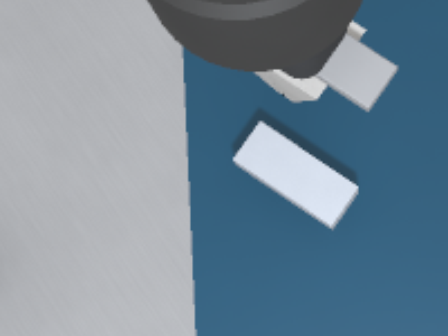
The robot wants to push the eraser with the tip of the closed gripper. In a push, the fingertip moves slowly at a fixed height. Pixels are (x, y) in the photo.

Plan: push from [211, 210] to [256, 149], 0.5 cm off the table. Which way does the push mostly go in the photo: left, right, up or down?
up

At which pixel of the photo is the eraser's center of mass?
[296, 175]

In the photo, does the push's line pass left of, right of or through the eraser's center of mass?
Left of it

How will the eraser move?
It slides, and turns clockwise by about 25° (seen from above).
